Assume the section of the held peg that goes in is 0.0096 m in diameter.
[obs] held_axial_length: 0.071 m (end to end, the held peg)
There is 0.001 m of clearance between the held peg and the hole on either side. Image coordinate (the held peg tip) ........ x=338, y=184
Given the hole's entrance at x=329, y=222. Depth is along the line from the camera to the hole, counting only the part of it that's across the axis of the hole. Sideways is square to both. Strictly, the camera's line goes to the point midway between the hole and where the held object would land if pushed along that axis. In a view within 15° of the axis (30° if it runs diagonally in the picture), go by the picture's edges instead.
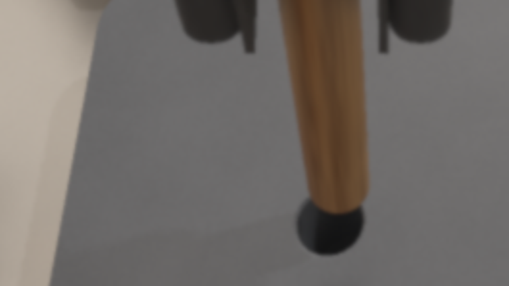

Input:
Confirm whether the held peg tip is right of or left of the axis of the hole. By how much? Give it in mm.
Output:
4 mm right
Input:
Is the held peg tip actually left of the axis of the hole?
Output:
no
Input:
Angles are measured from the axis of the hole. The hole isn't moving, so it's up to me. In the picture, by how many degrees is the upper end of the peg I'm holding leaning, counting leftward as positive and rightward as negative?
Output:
-10.8°
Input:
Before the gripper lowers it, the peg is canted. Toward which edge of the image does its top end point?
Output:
Right
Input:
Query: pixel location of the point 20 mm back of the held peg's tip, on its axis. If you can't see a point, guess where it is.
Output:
x=330, y=107
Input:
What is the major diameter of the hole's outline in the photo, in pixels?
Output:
69
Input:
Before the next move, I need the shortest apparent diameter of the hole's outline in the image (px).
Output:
62
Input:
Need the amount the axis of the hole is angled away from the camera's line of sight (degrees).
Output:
28.0
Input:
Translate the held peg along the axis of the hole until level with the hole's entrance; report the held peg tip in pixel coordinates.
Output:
x=356, y=219
